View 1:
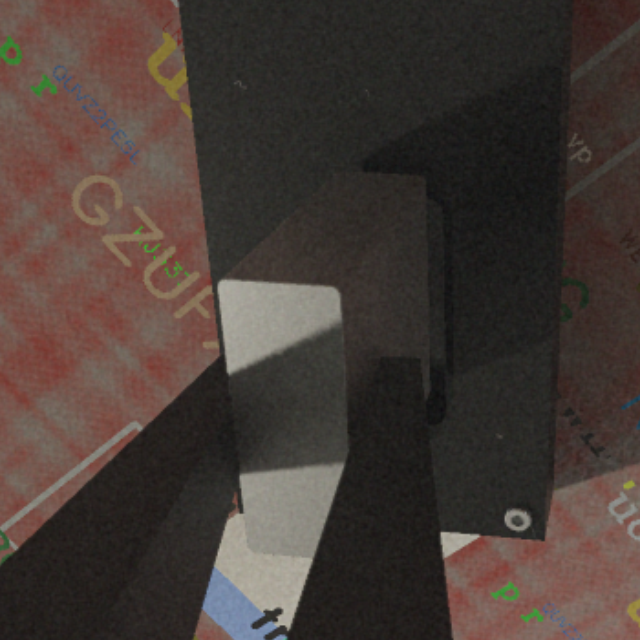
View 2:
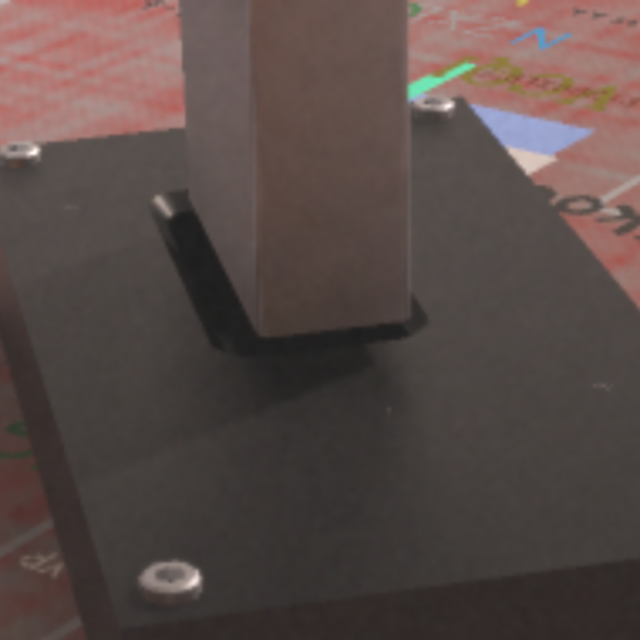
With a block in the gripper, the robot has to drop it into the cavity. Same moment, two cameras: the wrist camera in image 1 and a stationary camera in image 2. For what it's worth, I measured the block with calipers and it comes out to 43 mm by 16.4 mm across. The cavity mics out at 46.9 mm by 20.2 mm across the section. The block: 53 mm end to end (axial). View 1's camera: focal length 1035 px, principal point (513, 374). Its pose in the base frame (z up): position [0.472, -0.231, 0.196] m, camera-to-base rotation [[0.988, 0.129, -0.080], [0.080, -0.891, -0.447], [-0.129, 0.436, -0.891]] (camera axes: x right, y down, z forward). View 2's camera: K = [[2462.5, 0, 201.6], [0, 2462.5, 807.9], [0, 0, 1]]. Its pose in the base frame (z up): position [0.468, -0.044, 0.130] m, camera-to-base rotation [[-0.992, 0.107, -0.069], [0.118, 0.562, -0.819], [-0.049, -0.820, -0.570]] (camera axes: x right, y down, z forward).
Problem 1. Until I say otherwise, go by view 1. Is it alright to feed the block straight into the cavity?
Not yet. Shift the block 0.0077 m down in the image. Then slide it straight in.
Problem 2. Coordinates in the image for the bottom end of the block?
(384, 288)
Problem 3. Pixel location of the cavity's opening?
(390, 319)
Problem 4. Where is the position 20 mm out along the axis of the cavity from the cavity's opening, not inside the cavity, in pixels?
(363, 364)
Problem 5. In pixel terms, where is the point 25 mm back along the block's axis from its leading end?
(347, 344)
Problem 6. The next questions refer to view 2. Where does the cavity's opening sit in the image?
(280, 259)
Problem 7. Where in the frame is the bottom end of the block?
(293, 254)
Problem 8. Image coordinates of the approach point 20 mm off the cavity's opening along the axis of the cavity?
(275, 89)
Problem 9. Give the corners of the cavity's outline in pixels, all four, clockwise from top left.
(160, 198), (321, 179), (416, 329), (233, 352)
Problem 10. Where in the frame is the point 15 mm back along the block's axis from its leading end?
(289, 123)
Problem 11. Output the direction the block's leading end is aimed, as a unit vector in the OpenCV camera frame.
[0.05, 0.82, 0.57]
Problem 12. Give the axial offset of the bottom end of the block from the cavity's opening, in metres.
0.0037
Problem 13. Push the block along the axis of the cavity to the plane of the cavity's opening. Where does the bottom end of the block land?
(293, 285)
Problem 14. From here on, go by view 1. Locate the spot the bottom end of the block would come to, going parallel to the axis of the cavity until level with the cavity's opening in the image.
(389, 281)
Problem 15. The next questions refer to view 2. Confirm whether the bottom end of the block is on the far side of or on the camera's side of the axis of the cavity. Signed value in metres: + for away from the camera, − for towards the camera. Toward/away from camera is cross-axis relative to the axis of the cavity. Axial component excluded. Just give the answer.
-0.0076
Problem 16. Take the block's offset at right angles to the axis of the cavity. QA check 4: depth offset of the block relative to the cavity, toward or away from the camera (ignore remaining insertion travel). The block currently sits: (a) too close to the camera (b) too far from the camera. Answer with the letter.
a
